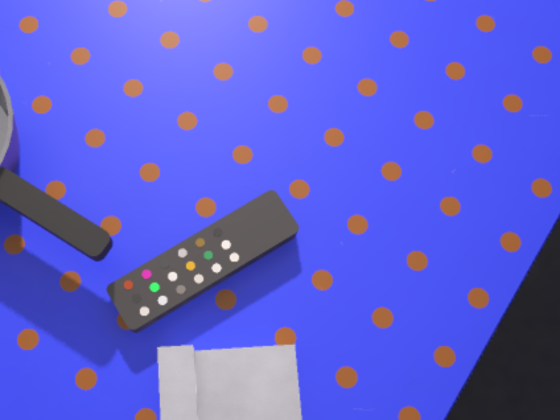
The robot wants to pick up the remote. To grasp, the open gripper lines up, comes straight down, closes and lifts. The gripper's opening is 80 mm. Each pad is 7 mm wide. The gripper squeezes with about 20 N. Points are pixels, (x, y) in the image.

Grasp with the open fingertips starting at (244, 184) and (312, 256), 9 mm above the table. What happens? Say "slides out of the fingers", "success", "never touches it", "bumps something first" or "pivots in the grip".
success
